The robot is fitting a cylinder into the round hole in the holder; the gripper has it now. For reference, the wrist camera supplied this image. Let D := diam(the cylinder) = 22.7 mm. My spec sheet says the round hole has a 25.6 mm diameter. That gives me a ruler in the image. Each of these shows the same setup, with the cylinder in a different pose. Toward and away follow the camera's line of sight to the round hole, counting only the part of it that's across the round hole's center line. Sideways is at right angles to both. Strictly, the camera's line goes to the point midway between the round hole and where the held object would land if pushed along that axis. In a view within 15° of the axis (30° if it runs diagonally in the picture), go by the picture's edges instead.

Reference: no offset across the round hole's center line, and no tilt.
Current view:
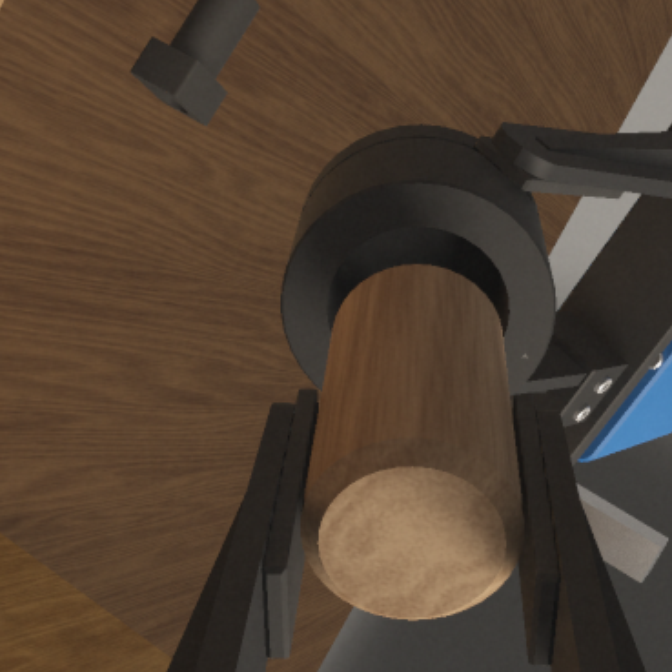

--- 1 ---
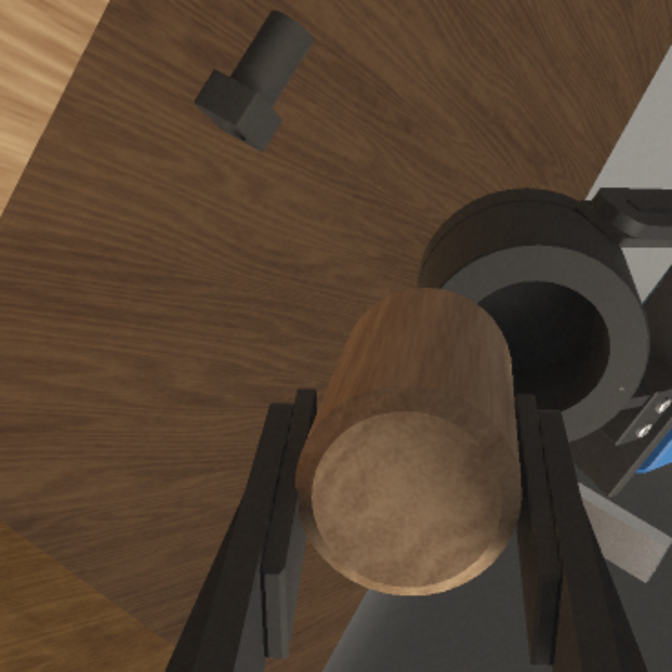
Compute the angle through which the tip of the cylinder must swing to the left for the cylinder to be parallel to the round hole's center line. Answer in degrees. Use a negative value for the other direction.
1
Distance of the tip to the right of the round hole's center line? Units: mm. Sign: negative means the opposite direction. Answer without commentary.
-15.8
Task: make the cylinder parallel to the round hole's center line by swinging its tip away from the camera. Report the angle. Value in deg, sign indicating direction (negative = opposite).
-12
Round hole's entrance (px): (532, 351)

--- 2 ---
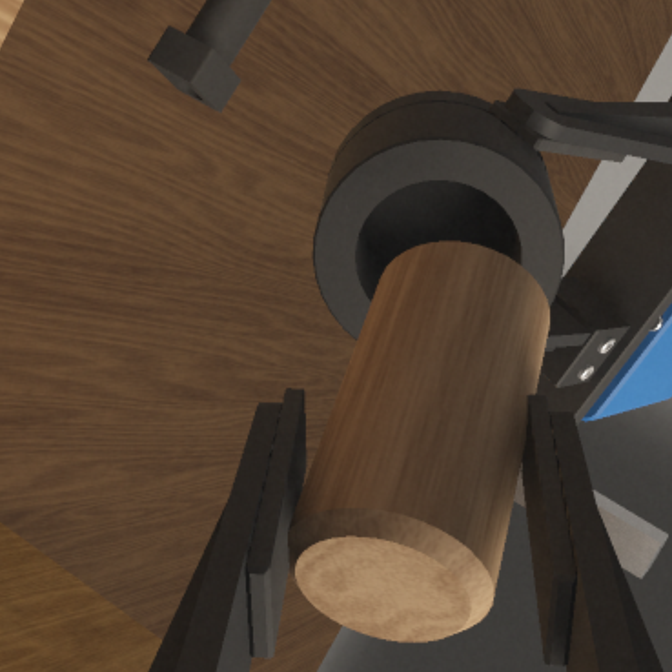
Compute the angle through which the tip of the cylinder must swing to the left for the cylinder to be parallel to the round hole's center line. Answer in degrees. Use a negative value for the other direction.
13
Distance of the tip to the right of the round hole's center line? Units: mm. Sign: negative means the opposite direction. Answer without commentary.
3.6
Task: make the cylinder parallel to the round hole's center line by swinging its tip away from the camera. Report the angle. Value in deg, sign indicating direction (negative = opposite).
17
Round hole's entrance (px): (438, 259)

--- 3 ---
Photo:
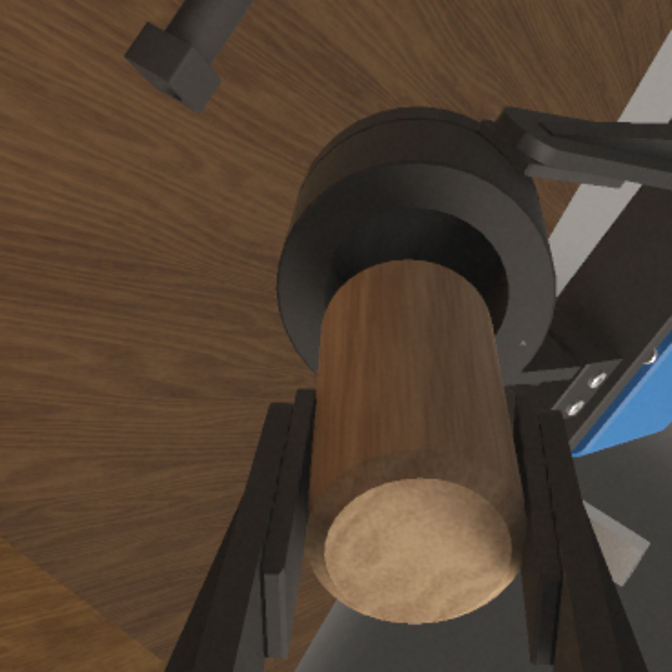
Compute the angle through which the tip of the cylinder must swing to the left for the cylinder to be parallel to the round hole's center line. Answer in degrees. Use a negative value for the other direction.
-3
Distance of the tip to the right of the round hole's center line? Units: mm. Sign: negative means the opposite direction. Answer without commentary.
-1.1
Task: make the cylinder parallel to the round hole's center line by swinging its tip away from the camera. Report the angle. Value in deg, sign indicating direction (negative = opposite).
2
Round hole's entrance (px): (416, 295)

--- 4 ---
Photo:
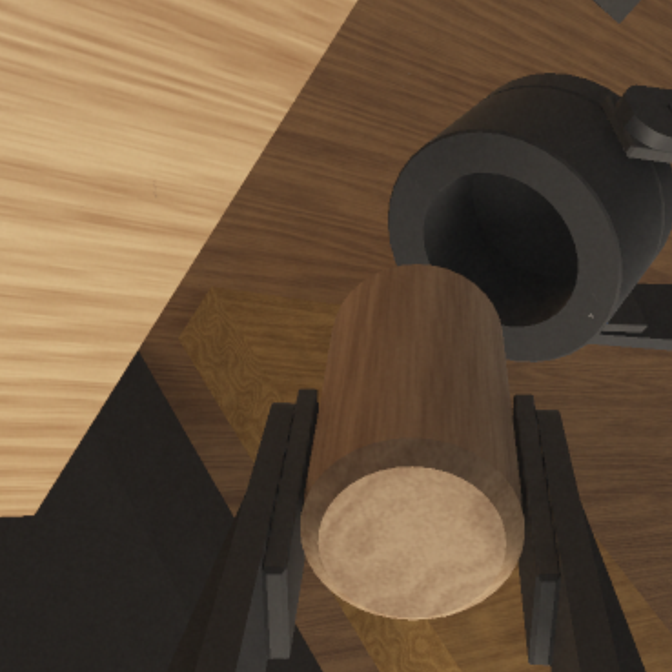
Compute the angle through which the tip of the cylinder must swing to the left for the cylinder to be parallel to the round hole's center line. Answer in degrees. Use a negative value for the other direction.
-18
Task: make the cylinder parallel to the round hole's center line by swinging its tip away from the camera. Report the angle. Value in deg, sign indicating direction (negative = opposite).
-22
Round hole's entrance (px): (498, 252)

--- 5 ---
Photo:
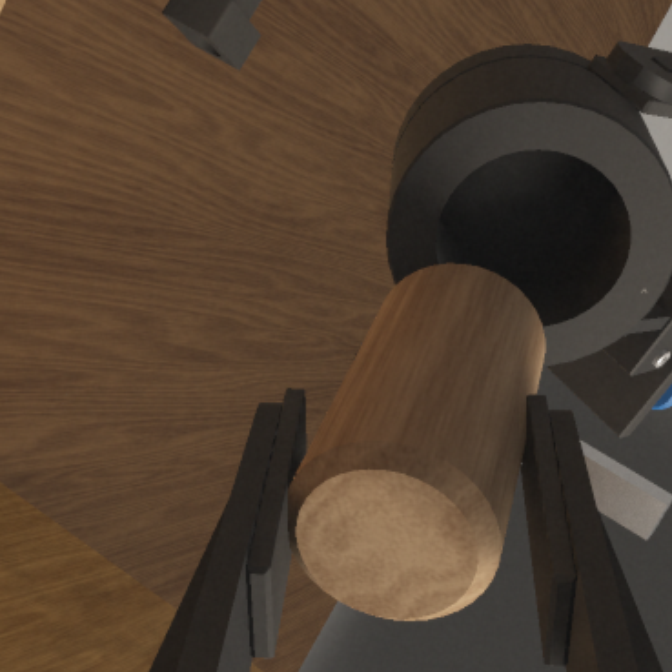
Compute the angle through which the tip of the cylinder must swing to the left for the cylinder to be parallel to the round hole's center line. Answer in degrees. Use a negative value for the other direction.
11
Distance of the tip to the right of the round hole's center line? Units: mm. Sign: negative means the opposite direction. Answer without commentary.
-10.6
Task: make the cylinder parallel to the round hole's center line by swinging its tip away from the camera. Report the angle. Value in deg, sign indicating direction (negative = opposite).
-2
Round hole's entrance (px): (533, 242)

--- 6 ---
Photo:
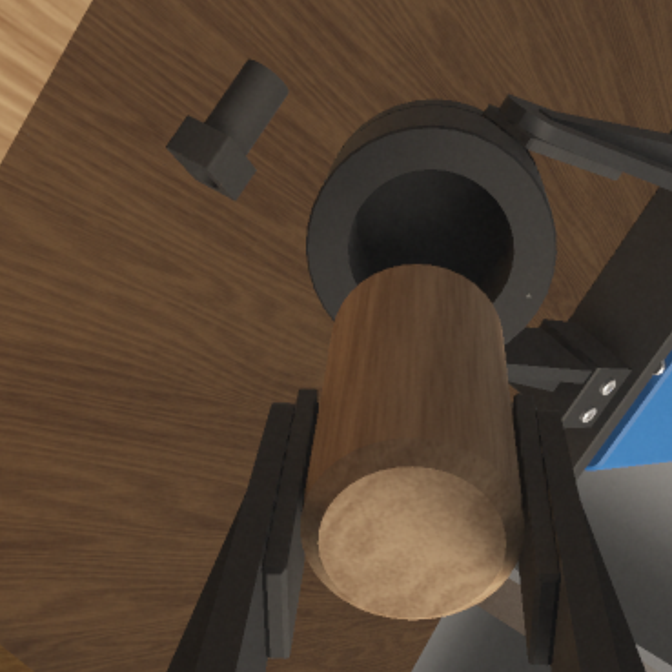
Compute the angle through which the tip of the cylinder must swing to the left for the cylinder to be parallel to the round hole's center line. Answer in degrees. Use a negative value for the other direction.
-2
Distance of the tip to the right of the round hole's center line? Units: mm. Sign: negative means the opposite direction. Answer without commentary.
-0.9
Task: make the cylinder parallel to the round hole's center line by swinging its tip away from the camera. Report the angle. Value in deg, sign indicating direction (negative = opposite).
7
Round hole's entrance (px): (430, 251)

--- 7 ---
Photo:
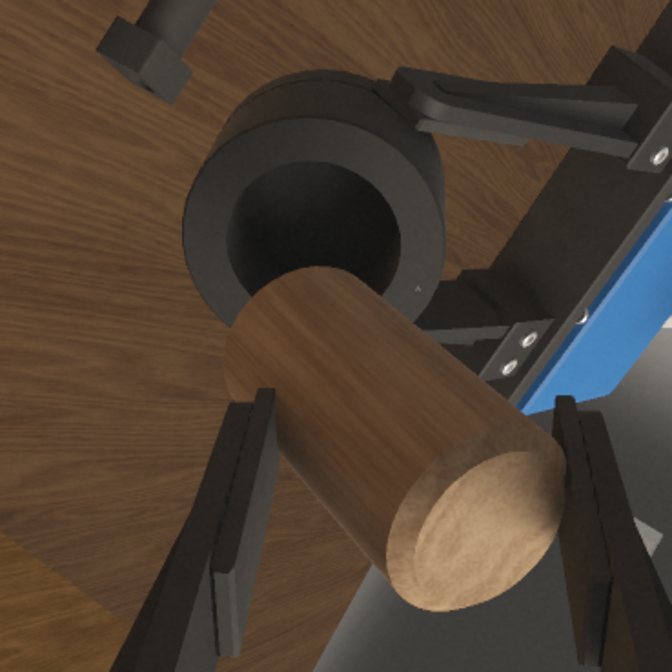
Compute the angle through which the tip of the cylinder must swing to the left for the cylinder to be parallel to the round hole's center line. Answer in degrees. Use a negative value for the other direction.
-31
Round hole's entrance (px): (313, 244)
